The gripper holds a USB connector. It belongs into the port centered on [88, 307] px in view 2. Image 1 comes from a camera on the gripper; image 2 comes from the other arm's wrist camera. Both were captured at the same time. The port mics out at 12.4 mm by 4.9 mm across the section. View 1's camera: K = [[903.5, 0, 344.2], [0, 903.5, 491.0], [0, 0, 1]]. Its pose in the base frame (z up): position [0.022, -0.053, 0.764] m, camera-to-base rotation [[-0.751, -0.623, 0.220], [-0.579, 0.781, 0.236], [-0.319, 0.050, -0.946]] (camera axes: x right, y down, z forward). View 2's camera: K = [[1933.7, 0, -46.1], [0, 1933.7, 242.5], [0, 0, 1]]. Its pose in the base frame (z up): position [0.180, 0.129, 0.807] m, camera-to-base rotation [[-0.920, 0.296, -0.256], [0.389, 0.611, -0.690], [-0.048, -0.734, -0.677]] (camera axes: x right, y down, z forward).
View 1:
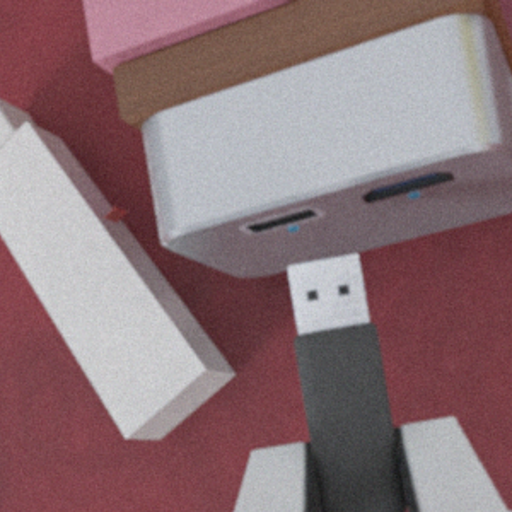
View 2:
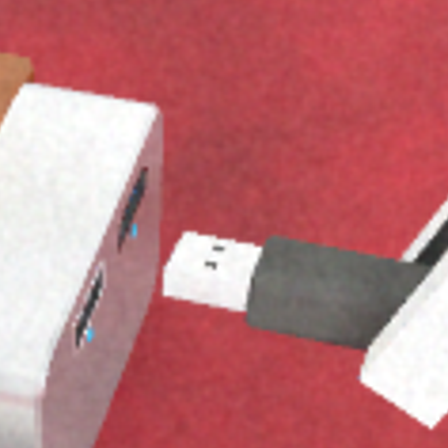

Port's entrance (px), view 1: (281,221)
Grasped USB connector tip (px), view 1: (323,262)
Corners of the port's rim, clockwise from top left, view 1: (244,226), (309,208), (319,215), (255,233)
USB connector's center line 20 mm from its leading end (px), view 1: (342,379)
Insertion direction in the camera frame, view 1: [-0.16, -0.99, 0.00]
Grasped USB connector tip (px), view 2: (173,263)
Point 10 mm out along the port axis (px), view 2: (157,322)
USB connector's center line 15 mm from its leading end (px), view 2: (278,284)
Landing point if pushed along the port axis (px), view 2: (104,249)
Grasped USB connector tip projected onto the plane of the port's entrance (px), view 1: (313,203)

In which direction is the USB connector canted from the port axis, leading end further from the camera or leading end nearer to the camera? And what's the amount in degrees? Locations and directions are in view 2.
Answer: 0 degrees

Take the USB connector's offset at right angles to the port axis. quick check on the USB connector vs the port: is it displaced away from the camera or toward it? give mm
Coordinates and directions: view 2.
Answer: away from the camera, 2 mm

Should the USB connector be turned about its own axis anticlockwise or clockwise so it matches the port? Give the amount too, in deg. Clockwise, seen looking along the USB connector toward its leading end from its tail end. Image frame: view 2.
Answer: 16 degrees anticlockwise

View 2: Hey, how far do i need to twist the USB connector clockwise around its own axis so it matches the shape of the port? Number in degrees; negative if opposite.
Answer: -16

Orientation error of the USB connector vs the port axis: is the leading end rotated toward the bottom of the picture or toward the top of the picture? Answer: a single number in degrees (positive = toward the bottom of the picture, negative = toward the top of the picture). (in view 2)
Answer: 0

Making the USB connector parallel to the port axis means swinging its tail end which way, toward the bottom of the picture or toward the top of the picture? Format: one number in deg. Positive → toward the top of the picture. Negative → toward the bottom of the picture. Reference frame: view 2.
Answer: 0

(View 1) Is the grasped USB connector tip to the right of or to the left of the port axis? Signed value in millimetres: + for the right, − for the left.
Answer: 6

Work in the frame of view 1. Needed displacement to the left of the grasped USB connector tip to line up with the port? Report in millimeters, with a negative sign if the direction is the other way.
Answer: 6
